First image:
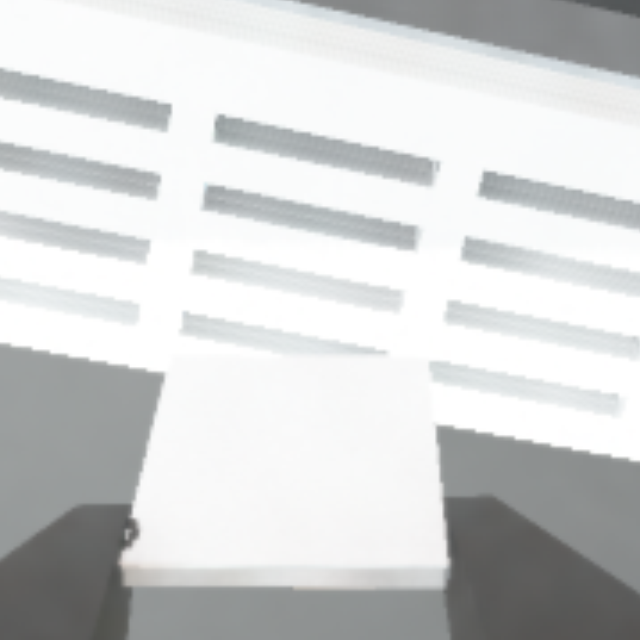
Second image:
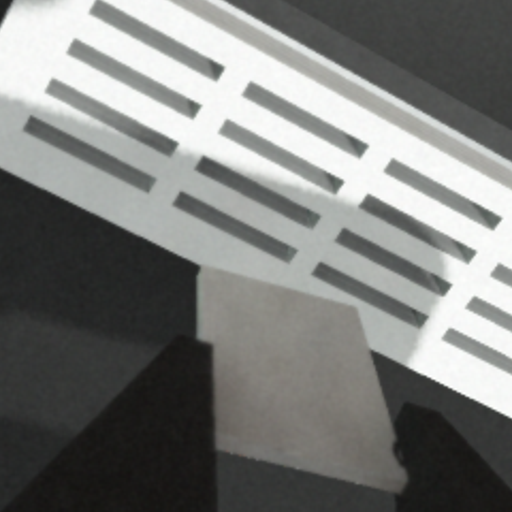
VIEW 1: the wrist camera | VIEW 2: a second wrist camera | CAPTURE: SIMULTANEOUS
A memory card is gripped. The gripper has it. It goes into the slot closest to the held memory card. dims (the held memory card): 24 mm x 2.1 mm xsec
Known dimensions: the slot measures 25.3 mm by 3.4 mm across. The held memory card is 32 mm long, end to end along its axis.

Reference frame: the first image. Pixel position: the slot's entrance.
(312, 218)

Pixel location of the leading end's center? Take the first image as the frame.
(300, 364)

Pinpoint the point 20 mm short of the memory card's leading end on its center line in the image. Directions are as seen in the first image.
(291, 484)

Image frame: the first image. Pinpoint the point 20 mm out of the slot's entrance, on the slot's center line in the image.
(307, 297)

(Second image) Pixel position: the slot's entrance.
(258, 193)

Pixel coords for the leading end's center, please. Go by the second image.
(277, 291)

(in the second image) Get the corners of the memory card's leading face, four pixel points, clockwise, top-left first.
(202, 263), (356, 306), (351, 317), (197, 275)

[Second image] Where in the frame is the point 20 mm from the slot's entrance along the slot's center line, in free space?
(267, 252)

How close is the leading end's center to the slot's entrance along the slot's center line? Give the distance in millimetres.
31.8 mm

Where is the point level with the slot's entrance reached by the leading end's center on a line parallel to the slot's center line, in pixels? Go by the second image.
(262, 188)

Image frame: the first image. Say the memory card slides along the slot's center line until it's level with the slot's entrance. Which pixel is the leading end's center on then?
(310, 227)

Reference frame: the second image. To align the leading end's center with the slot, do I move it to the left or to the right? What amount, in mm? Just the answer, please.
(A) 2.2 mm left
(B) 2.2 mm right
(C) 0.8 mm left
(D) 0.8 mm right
C

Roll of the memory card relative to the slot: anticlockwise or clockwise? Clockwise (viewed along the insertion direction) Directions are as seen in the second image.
Anticlockwise

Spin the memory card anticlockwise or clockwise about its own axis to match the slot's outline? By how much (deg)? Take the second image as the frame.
12° clockwise

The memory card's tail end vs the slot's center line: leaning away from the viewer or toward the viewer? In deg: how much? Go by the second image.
0°

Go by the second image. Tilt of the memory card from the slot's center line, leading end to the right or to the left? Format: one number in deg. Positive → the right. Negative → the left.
0

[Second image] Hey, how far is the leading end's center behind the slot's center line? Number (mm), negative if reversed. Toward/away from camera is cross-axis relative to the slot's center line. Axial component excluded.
-0.9

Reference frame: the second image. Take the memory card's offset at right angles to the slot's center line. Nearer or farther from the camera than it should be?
nearer
